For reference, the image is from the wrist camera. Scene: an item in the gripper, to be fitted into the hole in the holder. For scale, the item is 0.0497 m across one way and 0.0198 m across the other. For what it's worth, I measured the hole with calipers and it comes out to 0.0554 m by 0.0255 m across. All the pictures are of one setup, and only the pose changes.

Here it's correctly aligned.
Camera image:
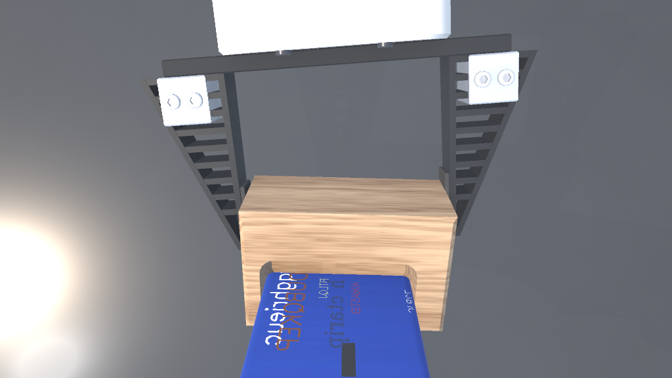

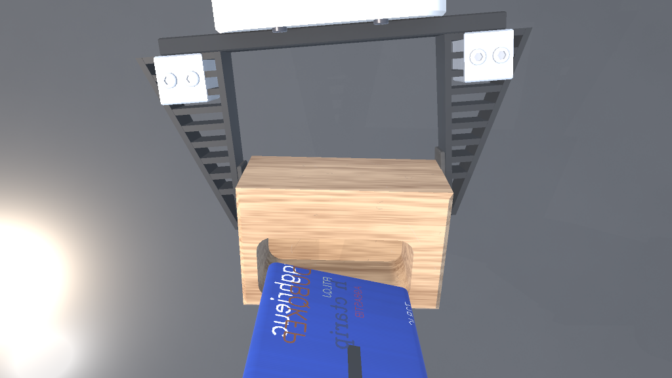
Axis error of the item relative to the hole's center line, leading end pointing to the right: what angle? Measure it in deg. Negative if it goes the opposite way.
-0.7
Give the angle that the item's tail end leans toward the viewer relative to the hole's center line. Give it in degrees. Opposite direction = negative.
0.2
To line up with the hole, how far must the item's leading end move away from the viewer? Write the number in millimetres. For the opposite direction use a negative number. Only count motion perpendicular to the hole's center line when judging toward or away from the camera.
-7.2
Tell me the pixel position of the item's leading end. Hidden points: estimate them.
x=334, y=297
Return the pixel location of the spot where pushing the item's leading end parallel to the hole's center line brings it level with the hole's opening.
x=334, y=287

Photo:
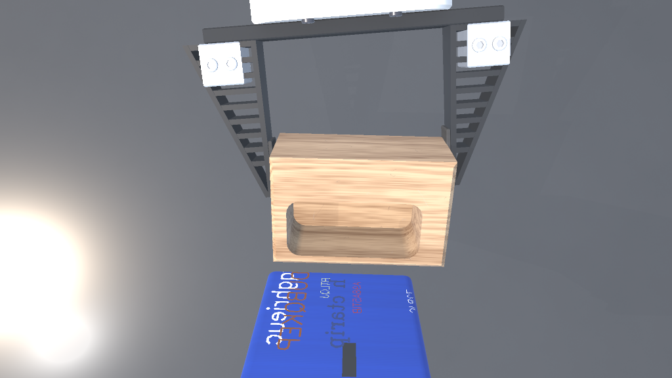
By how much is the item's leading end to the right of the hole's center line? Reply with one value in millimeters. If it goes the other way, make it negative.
-5.3
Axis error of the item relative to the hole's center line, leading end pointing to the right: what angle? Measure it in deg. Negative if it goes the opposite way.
0.3
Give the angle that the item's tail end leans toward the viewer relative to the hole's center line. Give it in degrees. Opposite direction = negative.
-0.2
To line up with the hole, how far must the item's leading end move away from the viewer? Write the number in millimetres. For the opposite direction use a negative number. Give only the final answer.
-6.9
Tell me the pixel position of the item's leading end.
x=339, y=296
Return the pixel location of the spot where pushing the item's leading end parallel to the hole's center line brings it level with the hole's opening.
x=340, y=245

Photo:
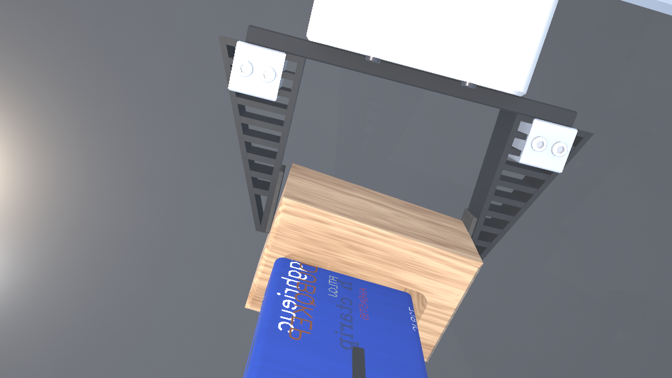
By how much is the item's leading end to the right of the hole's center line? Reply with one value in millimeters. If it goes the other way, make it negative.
-3.4
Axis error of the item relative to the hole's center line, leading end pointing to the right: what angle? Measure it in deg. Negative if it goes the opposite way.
0.0
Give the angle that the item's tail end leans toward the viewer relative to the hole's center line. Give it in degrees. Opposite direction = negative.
0.0
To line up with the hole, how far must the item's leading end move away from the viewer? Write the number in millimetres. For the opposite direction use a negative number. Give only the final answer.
3.9
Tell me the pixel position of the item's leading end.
x=337, y=296
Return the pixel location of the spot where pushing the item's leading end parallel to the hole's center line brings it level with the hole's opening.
x=337, y=292

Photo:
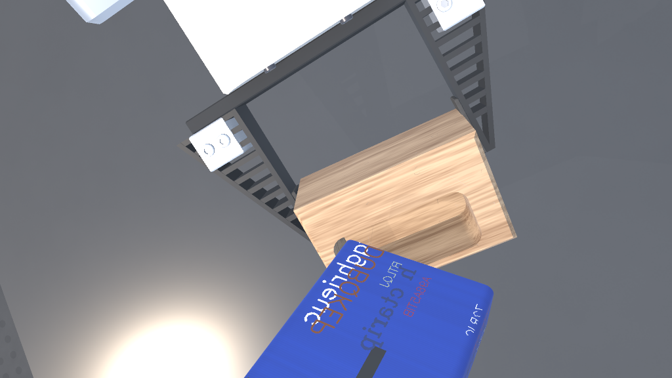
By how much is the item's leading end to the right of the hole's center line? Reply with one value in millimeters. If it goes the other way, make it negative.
-0.4
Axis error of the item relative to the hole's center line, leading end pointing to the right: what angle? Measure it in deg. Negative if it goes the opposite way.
30.1
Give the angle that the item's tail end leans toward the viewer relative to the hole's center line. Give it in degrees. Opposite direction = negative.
-6.3
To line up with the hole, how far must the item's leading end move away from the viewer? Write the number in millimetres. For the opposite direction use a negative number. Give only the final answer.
3.4
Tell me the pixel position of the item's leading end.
x=414, y=281
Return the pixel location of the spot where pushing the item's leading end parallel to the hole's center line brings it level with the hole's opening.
x=404, y=235

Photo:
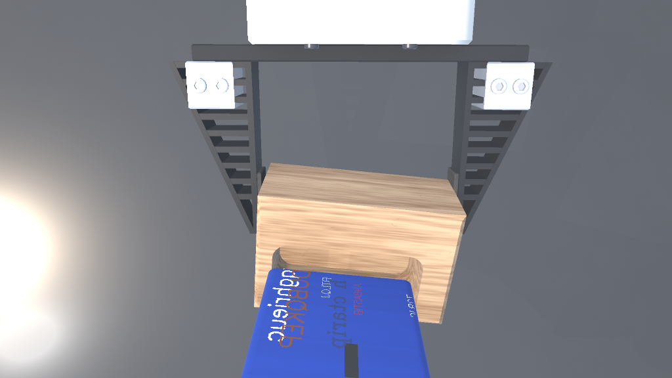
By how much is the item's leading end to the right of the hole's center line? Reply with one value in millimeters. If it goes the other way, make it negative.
-2.8
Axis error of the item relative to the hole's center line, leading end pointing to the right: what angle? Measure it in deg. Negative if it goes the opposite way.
0.1
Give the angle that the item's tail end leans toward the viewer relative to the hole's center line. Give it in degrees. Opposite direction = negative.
0.4
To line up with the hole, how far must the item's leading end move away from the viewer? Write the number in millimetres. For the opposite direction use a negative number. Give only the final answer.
0.2
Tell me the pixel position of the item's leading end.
x=337, y=296
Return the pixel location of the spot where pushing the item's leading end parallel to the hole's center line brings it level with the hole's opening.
x=338, y=280

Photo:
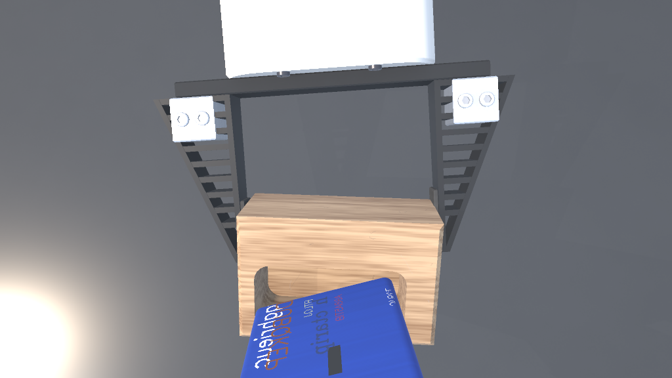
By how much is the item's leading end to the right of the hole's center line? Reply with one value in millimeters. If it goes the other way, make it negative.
0.4
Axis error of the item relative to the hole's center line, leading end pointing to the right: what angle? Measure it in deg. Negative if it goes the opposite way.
-4.7
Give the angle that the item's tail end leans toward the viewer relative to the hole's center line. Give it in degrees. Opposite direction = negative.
-0.3
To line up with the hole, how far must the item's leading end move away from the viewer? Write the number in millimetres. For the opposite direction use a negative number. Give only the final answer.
-3.3
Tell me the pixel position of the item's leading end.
x=328, y=316
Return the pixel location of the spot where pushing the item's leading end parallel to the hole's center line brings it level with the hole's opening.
x=329, y=309

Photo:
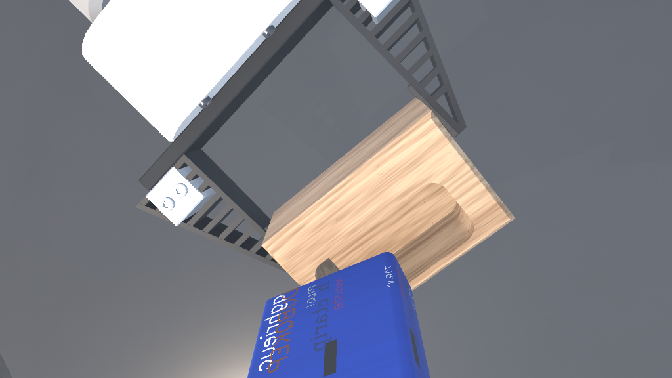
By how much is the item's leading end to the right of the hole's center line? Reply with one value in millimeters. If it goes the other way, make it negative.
-20.6
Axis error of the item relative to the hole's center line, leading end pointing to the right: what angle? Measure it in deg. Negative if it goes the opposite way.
0.9
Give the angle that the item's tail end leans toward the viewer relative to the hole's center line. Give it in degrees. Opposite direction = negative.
-5.2
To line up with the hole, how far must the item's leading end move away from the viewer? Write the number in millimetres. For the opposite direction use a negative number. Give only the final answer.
-14.4
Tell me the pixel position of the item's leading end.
x=337, y=296
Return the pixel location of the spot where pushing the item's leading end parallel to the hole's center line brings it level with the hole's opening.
x=337, y=293
